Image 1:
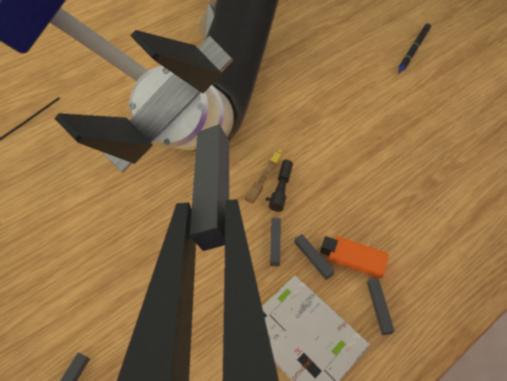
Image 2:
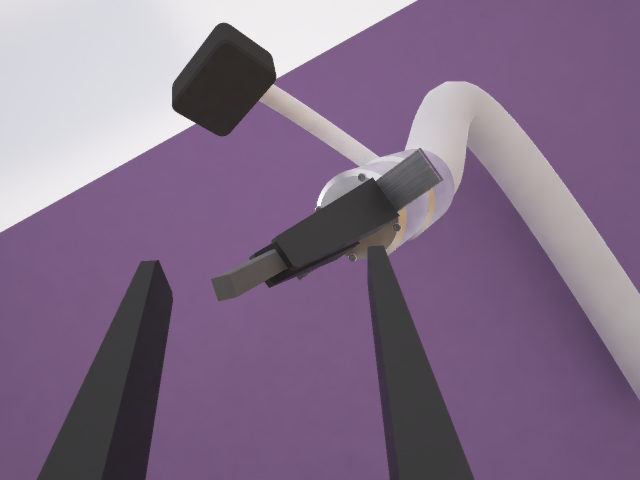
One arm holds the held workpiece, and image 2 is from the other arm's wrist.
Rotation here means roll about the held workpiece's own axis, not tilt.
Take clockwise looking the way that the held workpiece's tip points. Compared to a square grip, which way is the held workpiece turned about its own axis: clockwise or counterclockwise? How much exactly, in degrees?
Counterclockwise, 19.3 deg
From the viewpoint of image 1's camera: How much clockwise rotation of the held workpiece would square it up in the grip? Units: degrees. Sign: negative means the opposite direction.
19.3
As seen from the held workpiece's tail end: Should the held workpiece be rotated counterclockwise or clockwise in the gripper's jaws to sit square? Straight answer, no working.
Clockwise
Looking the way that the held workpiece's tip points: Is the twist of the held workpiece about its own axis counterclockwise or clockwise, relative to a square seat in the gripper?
Counterclockwise
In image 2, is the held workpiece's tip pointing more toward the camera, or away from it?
Toward
